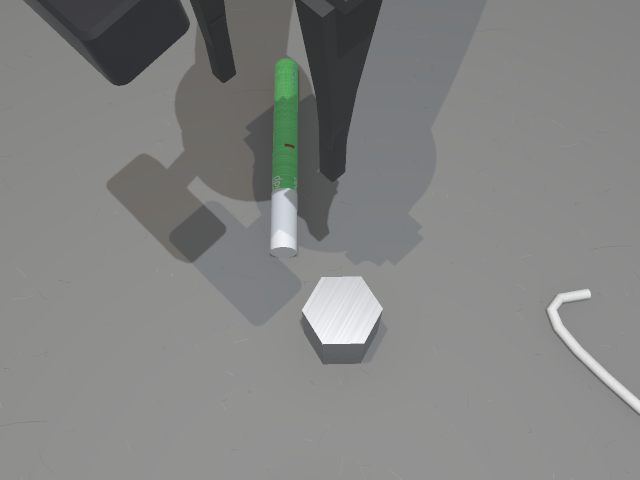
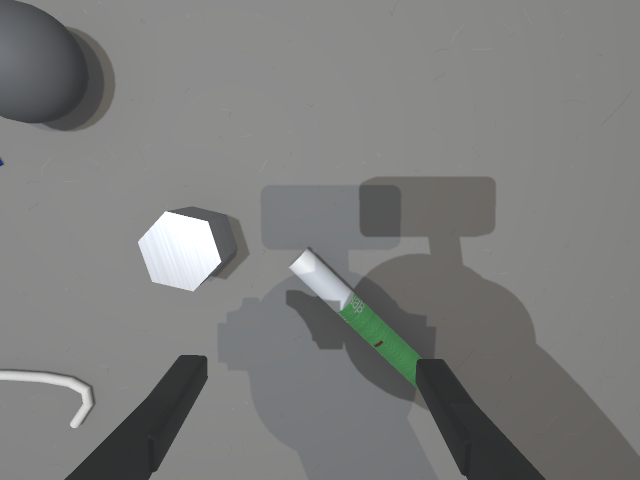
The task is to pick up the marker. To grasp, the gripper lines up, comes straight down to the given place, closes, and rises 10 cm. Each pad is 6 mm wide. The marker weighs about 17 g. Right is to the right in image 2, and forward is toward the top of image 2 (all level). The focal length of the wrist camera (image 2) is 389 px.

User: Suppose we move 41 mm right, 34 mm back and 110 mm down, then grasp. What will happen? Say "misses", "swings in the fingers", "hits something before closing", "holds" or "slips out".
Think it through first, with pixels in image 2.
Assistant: Open fingertips: (327, 334) and (434, 336)
Their height above the table: 12 mm
Way in: clear.
The fingers overlap it by 4 mm from their tips.
They meet a corner or a slope.
That's too steep for friction to hold.
Answer: slips out
